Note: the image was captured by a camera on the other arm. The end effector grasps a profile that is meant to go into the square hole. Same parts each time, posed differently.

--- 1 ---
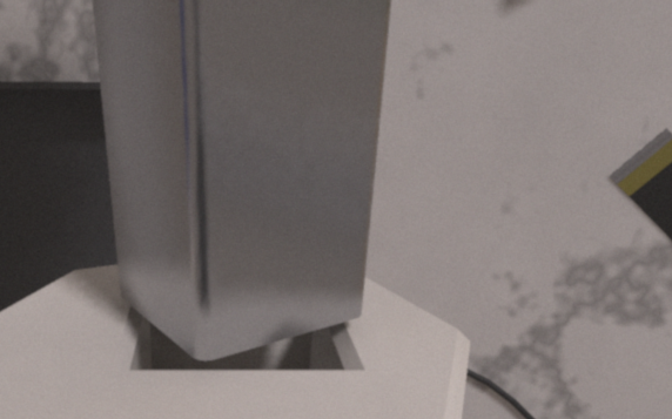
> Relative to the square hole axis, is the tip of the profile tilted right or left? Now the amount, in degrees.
1° right
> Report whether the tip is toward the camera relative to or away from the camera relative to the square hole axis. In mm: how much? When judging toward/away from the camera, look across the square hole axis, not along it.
0.5 mm away
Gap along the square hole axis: 2.4 mm

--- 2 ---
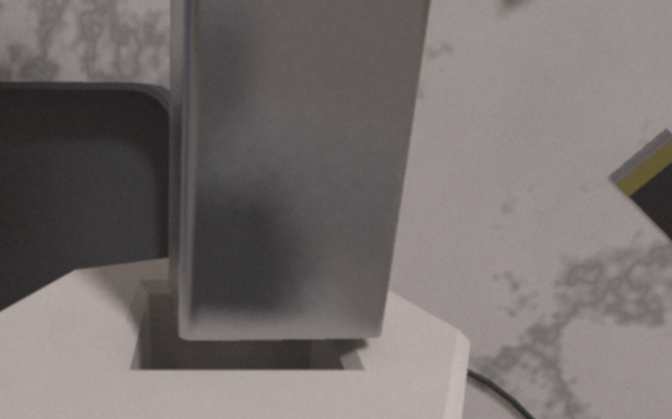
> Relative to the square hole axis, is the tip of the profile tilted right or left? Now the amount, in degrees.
2° left
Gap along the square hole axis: 2.4 mm

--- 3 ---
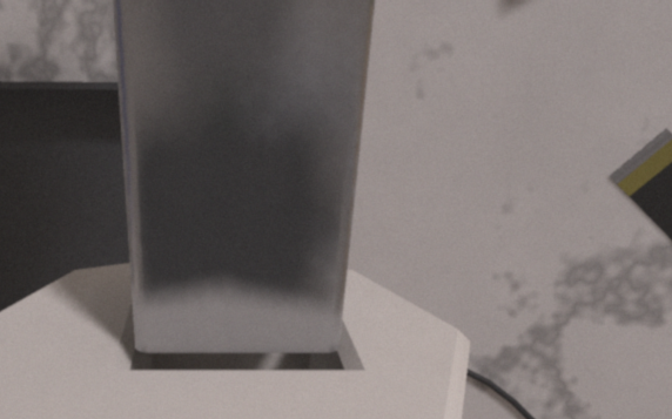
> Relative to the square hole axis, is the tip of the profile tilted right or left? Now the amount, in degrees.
0°
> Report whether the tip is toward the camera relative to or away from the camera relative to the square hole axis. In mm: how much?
0.0 mm
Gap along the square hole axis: 1.3 mm

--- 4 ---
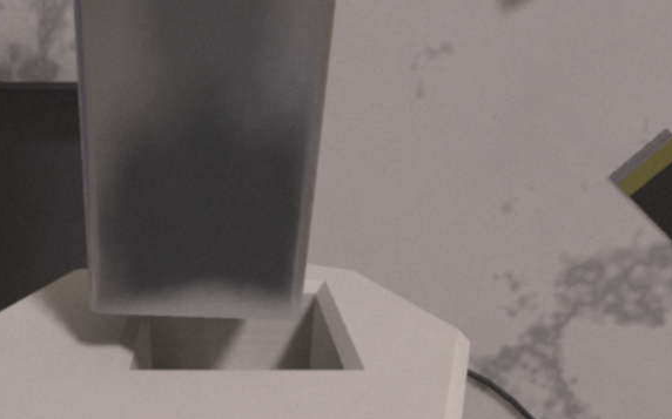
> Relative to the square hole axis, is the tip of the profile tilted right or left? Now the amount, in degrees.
2° left
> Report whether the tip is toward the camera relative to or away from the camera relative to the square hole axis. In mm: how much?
0.3 mm toward
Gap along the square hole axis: 7.0 mm

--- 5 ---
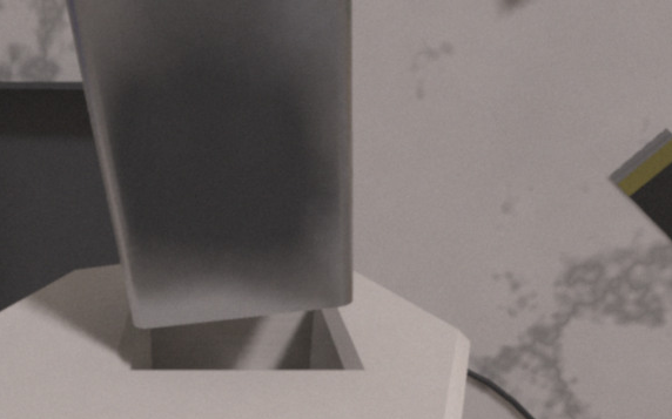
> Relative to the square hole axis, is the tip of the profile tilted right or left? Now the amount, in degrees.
7° right
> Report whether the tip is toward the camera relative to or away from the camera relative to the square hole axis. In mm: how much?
3.9 mm toward
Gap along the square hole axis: 9.6 mm

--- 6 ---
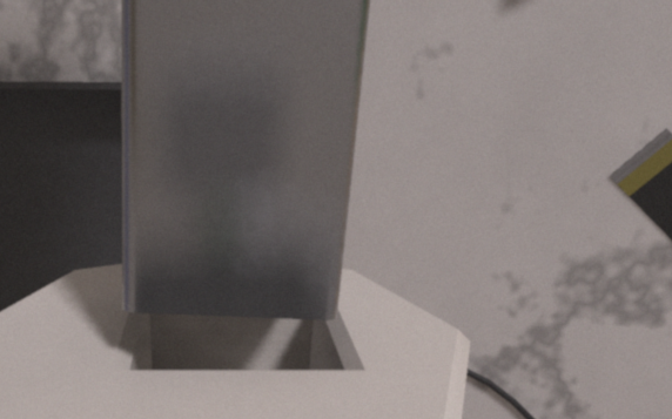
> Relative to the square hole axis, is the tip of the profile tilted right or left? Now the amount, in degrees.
2° left
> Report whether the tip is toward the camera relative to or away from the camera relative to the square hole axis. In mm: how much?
2.0 mm toward
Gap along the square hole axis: 5.4 mm
